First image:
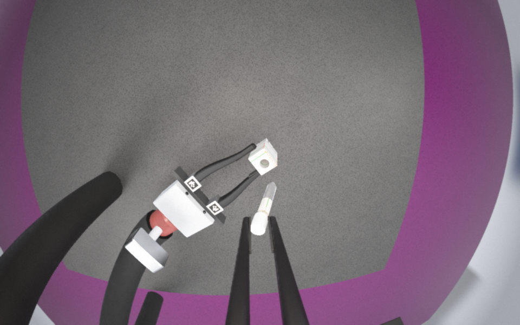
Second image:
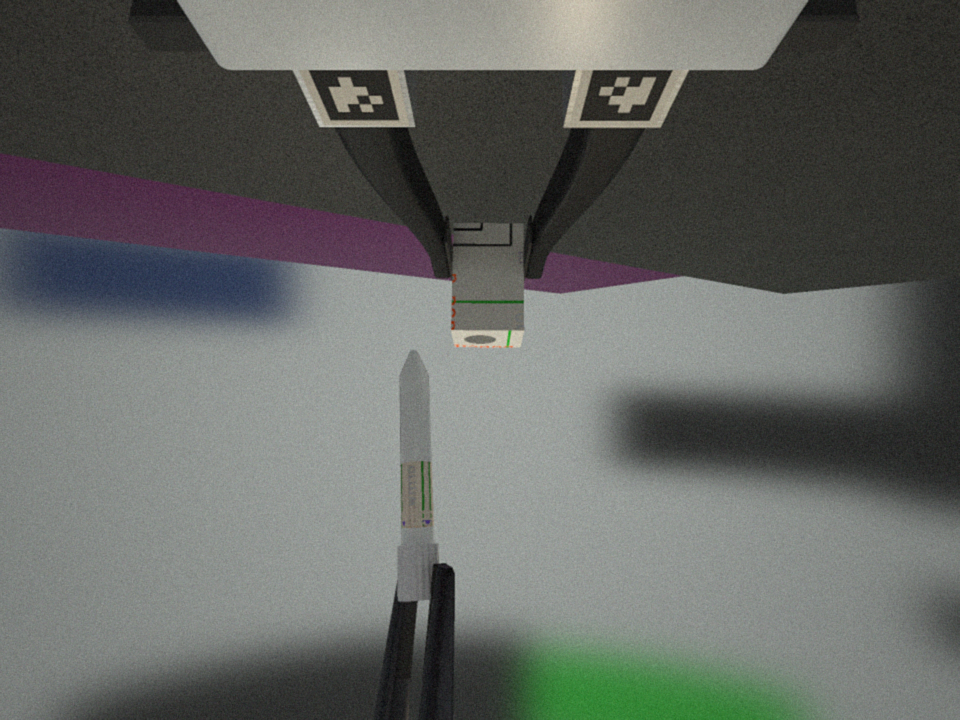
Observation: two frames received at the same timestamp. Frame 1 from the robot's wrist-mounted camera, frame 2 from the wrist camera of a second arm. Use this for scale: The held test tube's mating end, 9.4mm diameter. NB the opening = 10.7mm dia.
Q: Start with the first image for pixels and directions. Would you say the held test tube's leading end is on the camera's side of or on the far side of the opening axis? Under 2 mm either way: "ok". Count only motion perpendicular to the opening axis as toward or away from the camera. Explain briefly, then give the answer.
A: The first image: leading end at [273, 183], opening at [264, 163]
The second image: leading end at [413, 351], opening at [480, 339]
Let g be the gap along the axis, d the offset away from the first image's camera, and s the offset to the right in the first image
s ≈ 11.3 mm
In the first image it looks 18.4 mm out along the axis: 0.4 g + 0.91 d - 0.06 s = 18.4
In the second image it looks 4.1 mm out along the axis: 0.96 g - 0.18 d + 0.21 s = 4.1
Solving: g = 5.3 mm, d = 18.6 mm
Answer: far side
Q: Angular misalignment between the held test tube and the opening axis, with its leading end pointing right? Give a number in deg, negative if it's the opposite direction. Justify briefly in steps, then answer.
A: Leading end at [273, 183]
50 mm back along its center line: [263, 211]
If it were straight, that would be at [271, 211]
The difference has a component of 7.7 px left
At about 1.19 px/mm, that's 7.7 / 1.19 = 6.5 mm
Its rear end leans asin(6.5 / 50) = 7° that way, so its leading end points right
Answer: 7
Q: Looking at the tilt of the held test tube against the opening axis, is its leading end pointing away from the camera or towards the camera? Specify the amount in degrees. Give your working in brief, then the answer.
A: If it were straight, the held test tube would be seen about 29° from end-on
It's seen about 30° from end-on
Its rear end leans 30 - 29 = 1° away from the camera, so its leading end points towards the camera
Answer: towards, 1°
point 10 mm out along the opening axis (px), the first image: [263, 167]
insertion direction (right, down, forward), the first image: [0.08, -0.41, 0.91]
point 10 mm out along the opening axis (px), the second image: [479, 368]
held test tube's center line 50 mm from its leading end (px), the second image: [417, 511]
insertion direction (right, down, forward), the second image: [0.01, -0.97, 0.24]
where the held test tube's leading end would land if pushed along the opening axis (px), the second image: [414, 336]
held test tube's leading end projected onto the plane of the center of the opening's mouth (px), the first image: [273, 180]
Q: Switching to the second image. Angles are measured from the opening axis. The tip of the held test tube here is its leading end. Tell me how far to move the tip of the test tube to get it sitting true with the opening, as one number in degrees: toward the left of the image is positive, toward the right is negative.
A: -4°
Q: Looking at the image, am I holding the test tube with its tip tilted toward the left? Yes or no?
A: Yes
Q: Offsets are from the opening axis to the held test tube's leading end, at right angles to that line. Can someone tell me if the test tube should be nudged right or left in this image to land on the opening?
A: It should be nudged right.
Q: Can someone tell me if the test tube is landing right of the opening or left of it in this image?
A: It's landing left of it.
